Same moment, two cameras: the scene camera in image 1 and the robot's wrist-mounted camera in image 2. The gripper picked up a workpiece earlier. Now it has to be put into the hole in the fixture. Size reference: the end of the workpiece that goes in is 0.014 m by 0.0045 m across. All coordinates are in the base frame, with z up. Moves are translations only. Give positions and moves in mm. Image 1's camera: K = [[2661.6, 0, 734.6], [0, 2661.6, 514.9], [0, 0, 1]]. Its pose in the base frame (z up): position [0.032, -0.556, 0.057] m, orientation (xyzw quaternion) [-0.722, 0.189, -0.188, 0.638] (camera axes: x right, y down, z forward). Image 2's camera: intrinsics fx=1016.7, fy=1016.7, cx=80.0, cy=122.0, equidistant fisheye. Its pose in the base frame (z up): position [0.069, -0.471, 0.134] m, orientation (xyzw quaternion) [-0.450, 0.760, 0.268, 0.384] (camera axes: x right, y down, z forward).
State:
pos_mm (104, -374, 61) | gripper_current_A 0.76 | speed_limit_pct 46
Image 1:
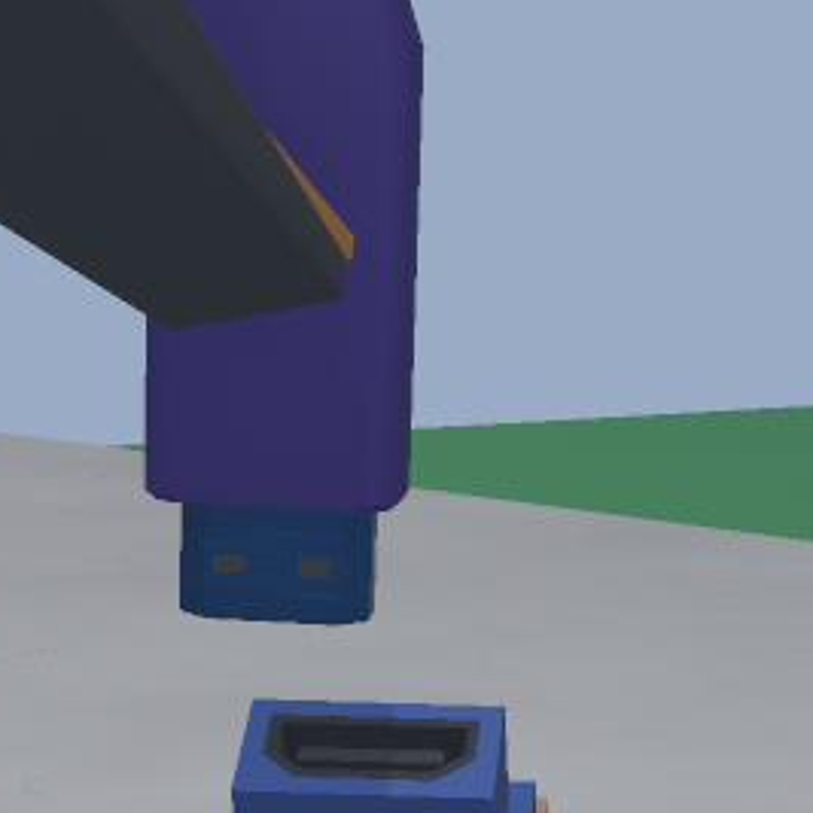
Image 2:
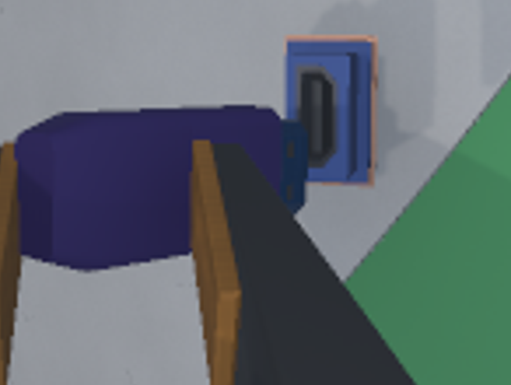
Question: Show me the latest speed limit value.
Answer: 46%

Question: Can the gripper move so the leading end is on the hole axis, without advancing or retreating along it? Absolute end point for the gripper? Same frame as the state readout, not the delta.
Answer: (109, -378, 61)

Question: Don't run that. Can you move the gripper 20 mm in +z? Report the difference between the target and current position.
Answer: (0, 0, 20)
